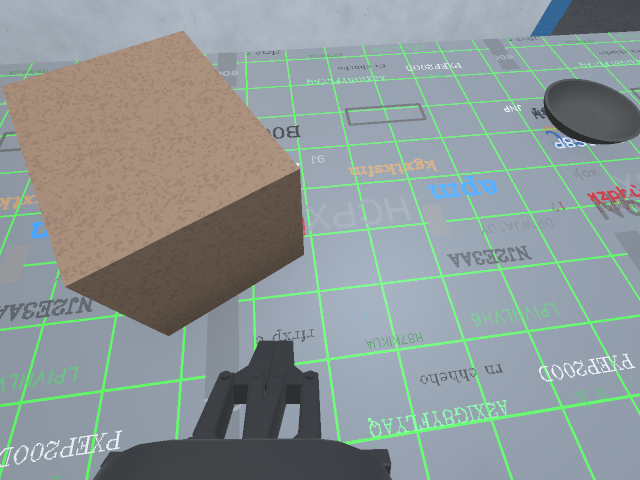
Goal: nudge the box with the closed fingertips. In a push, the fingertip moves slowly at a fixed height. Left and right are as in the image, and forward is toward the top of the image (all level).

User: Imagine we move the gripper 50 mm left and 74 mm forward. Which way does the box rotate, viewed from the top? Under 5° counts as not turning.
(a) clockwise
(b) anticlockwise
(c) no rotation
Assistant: c

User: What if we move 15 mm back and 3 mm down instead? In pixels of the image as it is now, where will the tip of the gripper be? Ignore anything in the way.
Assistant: (275, 376)

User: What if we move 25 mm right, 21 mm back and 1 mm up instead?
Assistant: (318, 388)

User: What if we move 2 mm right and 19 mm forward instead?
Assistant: (281, 316)

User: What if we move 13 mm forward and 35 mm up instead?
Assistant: (270, 311)
